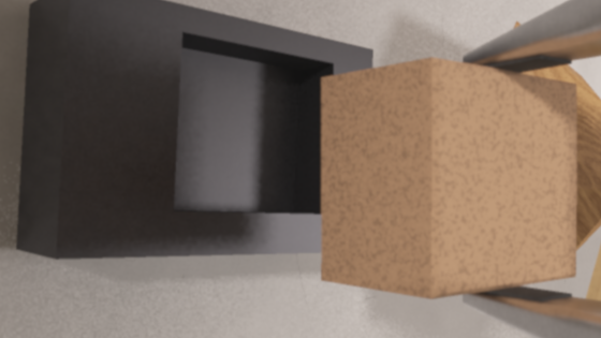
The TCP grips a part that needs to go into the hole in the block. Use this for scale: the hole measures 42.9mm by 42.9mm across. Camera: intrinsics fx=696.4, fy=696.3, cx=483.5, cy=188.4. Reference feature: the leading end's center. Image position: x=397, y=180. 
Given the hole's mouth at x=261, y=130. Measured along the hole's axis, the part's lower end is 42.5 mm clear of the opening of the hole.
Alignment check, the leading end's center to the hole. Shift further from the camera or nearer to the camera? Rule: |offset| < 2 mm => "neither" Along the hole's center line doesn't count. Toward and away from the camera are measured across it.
Nearer
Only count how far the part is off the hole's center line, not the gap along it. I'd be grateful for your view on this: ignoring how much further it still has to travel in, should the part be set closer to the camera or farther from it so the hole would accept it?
closer
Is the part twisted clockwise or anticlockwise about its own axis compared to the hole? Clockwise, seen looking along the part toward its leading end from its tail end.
Anticlockwise
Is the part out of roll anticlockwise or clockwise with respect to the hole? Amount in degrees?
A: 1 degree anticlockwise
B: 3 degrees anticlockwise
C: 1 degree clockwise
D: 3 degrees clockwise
B
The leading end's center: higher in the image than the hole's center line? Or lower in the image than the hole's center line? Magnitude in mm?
Lower, 14 mm
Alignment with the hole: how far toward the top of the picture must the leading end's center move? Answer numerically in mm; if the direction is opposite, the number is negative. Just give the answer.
14
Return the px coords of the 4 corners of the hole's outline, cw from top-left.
x=182, y=31, x=334, y=63, x=327, y=214, x=173, y=211
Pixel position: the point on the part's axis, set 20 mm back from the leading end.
x=458, y=179
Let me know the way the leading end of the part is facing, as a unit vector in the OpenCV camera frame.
[-0.72, 0.00, 0.69]
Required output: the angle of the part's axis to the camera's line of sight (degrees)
39 degrees
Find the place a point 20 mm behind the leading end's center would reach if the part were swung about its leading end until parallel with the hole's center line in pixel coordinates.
x=458, y=179
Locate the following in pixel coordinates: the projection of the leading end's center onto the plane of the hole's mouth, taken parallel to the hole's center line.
x=297, y=180
